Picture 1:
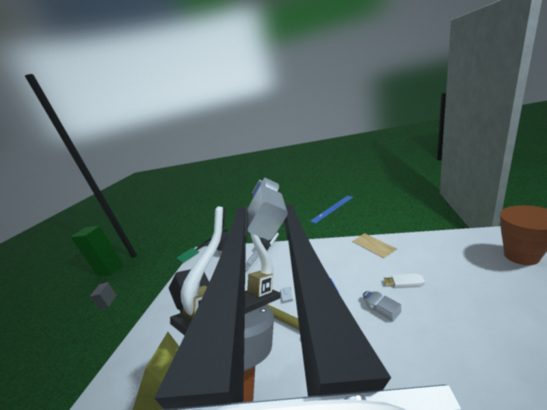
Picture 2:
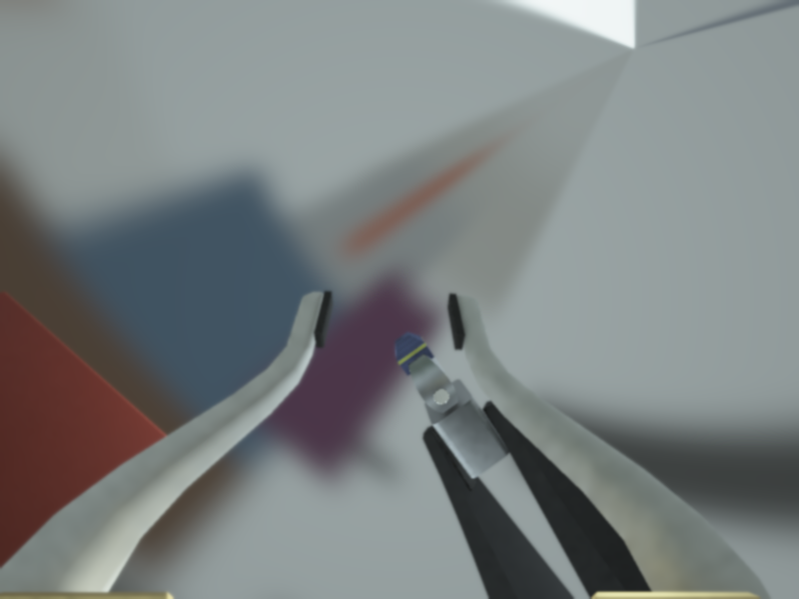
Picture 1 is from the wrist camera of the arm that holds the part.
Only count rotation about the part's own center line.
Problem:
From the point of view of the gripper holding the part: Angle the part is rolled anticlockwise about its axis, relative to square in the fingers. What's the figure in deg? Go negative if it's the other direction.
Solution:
-30.6
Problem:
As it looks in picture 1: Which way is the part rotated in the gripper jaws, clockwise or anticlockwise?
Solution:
clockwise
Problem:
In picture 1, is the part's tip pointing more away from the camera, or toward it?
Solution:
away
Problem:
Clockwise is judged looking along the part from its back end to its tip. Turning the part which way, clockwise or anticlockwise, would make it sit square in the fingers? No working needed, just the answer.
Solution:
anticlockwise
